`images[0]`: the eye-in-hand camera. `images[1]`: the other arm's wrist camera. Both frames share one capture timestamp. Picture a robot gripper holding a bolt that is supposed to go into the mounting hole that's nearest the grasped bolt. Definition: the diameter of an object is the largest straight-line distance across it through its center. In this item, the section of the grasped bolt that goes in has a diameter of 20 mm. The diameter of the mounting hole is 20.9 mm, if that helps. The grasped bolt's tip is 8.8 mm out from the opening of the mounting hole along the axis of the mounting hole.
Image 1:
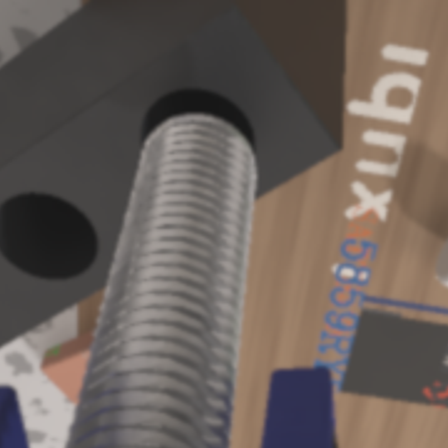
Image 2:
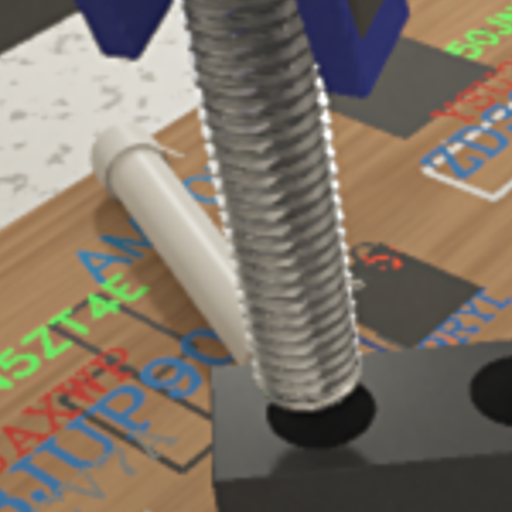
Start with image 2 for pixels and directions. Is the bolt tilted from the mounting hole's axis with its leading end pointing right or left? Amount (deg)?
Right, 3 degrees
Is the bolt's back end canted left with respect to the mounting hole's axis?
Yes
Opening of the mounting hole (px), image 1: (198, 141)
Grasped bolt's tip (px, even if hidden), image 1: (199, 164)
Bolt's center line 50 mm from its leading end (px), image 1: (168, 342)
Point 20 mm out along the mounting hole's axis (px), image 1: (183, 203)
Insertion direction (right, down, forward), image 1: [0.03, -0.69, 0.72]
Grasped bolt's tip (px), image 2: (309, 375)
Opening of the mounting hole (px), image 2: (321, 410)
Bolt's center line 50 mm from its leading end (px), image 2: (269, 144)
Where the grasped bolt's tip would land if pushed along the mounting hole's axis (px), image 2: (312, 410)
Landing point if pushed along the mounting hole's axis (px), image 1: (205, 138)
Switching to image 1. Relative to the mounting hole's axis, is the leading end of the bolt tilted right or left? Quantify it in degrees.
Left, 1 degree
